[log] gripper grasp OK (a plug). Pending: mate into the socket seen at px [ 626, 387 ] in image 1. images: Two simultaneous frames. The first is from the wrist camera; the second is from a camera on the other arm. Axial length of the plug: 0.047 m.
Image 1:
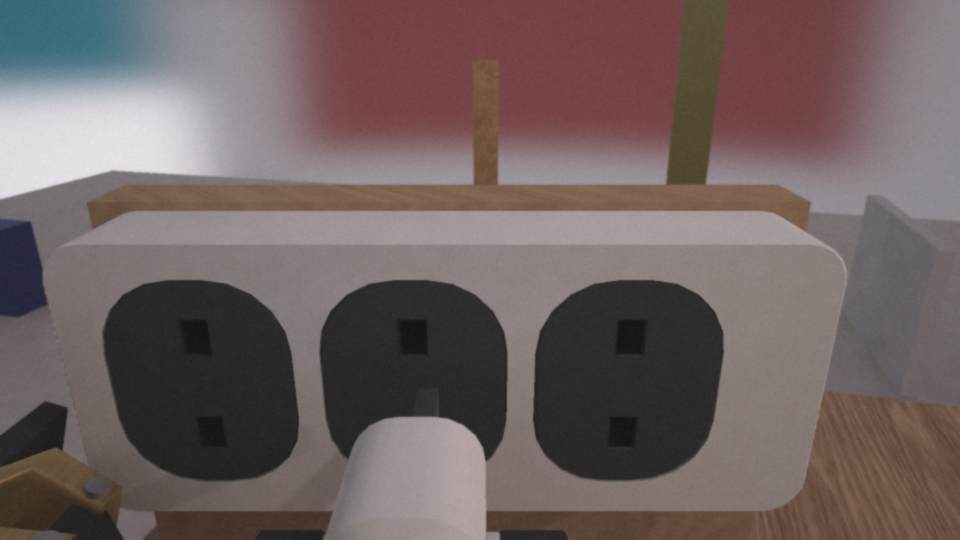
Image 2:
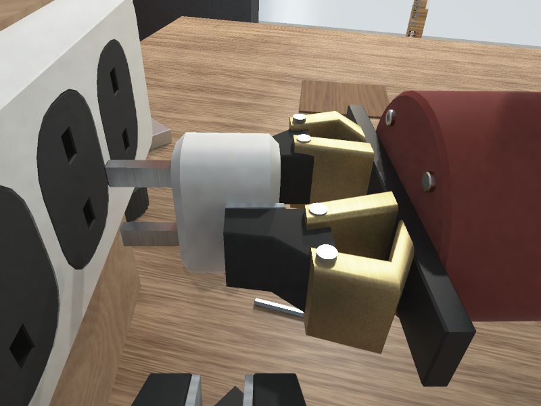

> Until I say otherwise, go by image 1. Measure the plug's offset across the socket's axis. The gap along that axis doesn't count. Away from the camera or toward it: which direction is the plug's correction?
Toward the camera.
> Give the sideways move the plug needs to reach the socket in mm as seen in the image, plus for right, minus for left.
+40.7 mm
